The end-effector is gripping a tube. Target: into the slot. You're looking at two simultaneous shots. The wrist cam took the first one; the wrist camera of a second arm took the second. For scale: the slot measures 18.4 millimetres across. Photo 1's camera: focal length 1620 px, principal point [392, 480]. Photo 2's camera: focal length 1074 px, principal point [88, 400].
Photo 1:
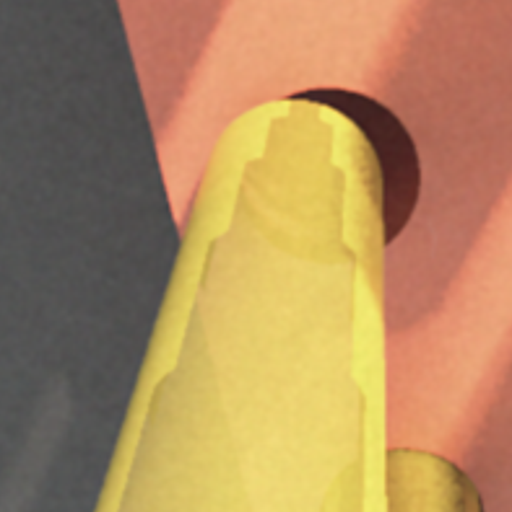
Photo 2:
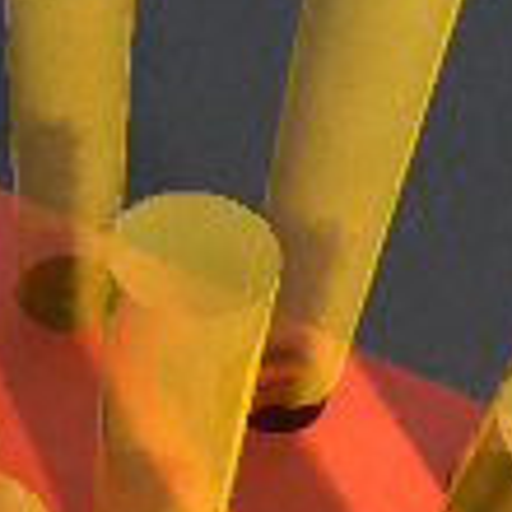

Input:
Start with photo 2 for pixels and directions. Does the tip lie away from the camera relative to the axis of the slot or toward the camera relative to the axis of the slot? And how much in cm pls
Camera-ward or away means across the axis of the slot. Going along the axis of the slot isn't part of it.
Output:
0.31 cm away

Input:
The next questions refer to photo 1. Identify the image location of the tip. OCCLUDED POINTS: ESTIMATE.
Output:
[294, 185]

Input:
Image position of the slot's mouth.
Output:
[329, 177]

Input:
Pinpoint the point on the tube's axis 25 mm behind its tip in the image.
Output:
[280, 273]

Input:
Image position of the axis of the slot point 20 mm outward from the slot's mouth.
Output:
[321, 244]

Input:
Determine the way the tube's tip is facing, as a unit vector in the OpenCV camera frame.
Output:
[-0.01, -0.46, 0.89]

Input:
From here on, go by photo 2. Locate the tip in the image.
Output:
[285, 368]

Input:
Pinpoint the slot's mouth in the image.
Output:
[271, 388]

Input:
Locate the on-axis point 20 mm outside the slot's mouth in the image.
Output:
[291, 307]

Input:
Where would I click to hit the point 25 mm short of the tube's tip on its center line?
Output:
[312, 262]

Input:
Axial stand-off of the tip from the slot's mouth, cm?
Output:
0.23 cm

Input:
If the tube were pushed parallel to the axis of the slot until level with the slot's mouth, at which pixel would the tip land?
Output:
[283, 377]

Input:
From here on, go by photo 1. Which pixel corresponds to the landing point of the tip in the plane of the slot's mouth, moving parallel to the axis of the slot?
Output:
[295, 178]

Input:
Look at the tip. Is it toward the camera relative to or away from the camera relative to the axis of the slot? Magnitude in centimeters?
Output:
0.06 cm away

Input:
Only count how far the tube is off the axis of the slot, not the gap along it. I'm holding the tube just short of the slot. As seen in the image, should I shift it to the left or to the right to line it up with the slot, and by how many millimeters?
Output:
To the right, 3.3 mm

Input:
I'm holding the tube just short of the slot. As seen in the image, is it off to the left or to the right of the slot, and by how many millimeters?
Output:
To the left, 3.3 mm
